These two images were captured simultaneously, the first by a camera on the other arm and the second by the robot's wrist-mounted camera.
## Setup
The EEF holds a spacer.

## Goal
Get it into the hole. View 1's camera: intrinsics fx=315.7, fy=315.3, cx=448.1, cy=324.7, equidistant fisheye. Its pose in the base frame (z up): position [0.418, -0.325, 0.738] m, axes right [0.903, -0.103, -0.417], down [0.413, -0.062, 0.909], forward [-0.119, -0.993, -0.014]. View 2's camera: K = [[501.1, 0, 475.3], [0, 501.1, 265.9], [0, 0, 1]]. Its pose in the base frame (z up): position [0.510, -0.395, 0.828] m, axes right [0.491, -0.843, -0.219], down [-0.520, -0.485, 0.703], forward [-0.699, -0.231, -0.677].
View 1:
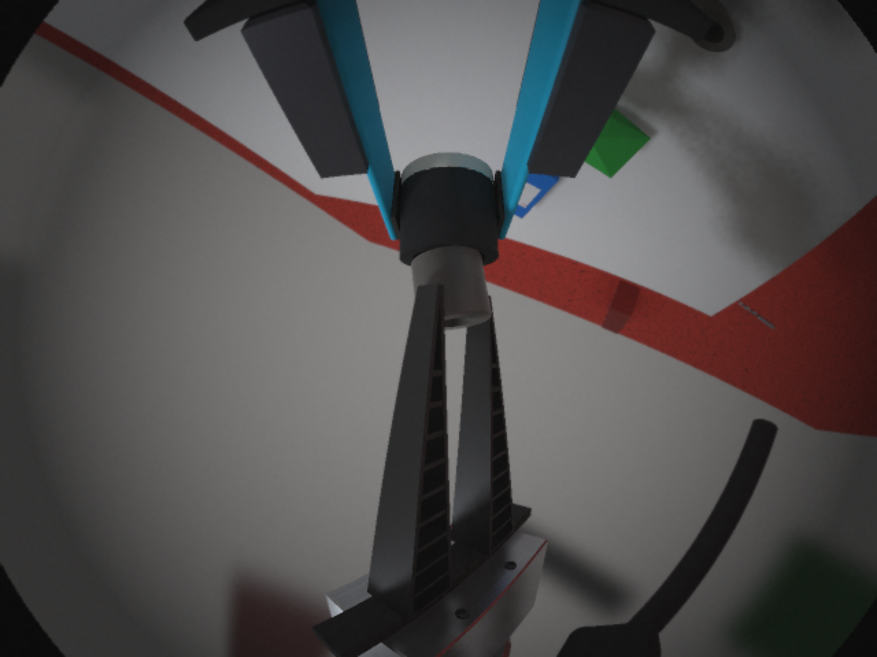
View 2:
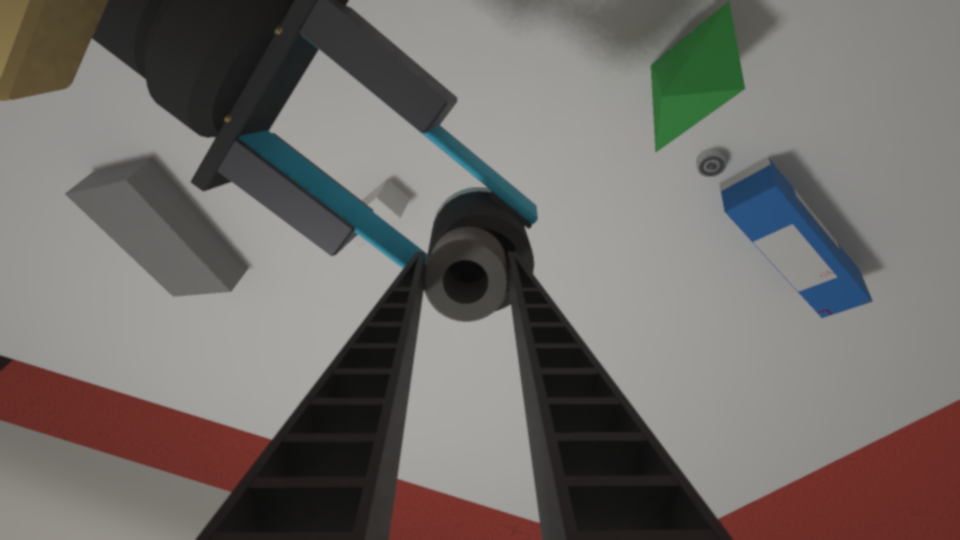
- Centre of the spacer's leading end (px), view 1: (446, 261)
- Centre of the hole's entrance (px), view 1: (449, 258)
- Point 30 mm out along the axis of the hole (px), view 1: (450, 341)
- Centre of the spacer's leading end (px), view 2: (468, 263)
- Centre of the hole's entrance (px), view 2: (480, 266)
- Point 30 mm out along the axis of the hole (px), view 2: (483, 310)
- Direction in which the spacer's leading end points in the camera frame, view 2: [0.02, -0.24, 0.97]
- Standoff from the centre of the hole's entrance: 2 mm
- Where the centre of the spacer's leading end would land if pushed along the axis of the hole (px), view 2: (468, 261)
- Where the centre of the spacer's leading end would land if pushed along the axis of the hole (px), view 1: (446, 255)

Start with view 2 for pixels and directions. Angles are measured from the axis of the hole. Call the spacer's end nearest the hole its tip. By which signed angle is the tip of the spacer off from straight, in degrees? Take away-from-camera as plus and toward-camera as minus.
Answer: +10°

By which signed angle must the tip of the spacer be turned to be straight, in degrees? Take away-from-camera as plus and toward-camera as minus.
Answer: -10°

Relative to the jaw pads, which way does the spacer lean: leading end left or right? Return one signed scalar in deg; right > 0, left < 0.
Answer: 2

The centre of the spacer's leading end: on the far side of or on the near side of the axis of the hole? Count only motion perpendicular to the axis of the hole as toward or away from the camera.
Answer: Near side

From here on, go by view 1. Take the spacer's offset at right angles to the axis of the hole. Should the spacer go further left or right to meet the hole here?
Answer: right

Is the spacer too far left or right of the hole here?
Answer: left

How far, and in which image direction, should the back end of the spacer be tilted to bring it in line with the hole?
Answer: 6° to the left

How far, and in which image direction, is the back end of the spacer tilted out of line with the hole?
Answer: 6° to the right
